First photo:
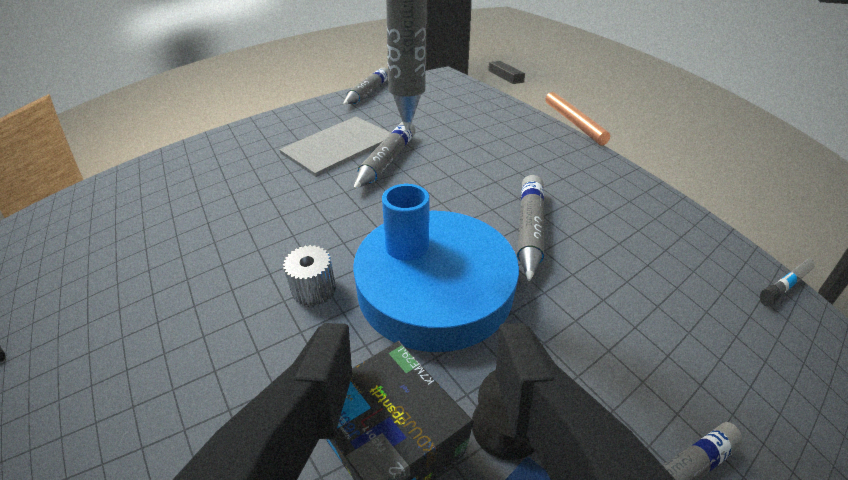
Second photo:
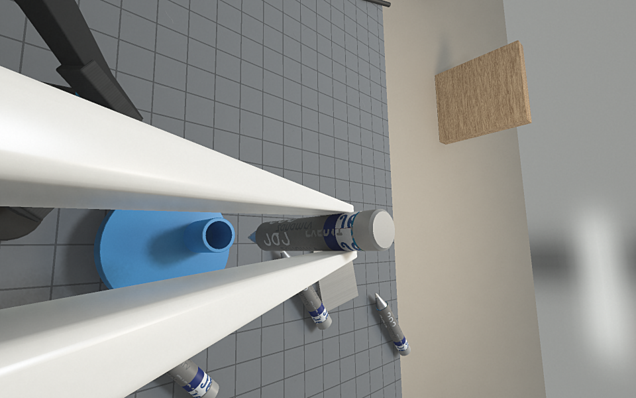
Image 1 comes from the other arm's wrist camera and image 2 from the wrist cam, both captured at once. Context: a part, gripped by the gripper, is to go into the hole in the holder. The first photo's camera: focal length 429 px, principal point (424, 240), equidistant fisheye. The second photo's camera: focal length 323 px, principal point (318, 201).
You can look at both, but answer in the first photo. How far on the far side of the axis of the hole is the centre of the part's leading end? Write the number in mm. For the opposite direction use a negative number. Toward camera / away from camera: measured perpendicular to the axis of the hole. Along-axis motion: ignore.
3.1

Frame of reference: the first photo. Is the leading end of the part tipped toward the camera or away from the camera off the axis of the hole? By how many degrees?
0°

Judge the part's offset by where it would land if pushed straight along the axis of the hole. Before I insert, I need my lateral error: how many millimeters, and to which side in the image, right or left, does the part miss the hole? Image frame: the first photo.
1.3 mm, right
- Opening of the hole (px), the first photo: (405, 196)
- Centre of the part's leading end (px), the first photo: (407, 129)
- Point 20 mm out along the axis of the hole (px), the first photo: (404, 160)
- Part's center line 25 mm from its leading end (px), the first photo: (406, 76)
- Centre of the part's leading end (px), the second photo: (249, 237)
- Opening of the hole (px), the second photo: (219, 235)
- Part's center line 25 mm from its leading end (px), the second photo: (274, 236)
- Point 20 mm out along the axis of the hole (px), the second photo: (234, 233)
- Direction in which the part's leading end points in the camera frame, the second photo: [-0.68, 0.11, 0.73]
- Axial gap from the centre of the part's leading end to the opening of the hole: 33.7 mm
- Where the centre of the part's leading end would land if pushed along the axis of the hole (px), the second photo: (221, 239)
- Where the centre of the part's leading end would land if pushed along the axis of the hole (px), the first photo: (408, 192)

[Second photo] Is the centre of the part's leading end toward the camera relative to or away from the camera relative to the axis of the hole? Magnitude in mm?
1.7 mm away

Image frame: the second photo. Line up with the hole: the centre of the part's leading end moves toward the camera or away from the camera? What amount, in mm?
1.7 mm toward

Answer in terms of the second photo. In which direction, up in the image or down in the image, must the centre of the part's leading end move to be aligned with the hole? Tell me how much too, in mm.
2.9 mm up

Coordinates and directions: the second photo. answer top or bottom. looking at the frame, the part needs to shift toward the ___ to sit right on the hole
top

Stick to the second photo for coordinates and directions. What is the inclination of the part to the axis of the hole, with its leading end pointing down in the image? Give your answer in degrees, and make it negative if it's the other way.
0
